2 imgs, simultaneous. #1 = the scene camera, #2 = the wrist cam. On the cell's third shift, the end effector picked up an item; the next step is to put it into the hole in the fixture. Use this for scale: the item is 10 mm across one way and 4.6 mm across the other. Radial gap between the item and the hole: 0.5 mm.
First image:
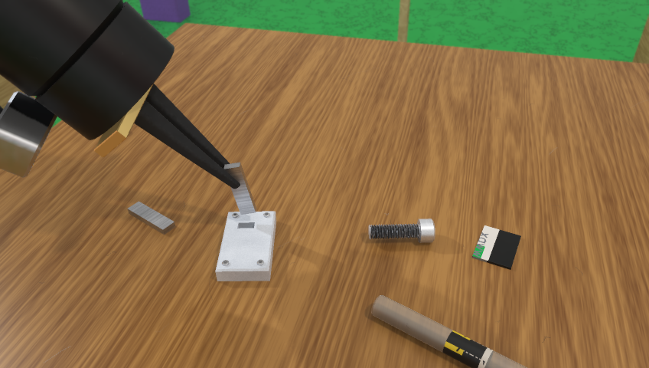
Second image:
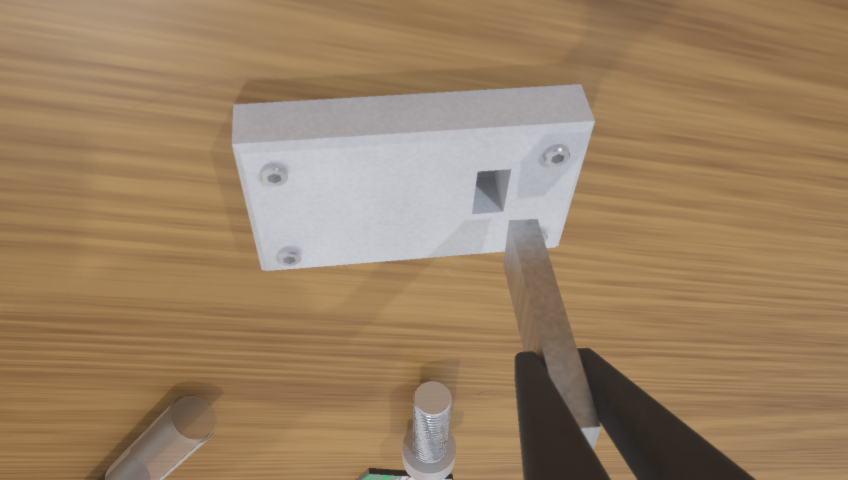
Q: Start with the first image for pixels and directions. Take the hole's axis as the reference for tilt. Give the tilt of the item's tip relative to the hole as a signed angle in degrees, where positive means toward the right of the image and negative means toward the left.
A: +9.5°
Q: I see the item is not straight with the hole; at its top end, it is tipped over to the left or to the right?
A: It is tipped to the left.
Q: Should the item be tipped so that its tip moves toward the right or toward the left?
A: Its tip should move toward the left.
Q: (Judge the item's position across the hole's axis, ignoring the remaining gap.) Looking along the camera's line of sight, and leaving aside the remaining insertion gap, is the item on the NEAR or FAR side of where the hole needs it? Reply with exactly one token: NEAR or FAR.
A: FAR
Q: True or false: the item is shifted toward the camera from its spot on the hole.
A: False
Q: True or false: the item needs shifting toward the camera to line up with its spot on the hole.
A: True
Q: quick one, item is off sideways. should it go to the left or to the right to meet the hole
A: to the left
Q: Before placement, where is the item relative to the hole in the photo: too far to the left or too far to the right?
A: It's too far to the right.
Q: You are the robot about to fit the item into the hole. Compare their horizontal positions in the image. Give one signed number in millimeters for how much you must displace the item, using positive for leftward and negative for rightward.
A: +2.9 mm
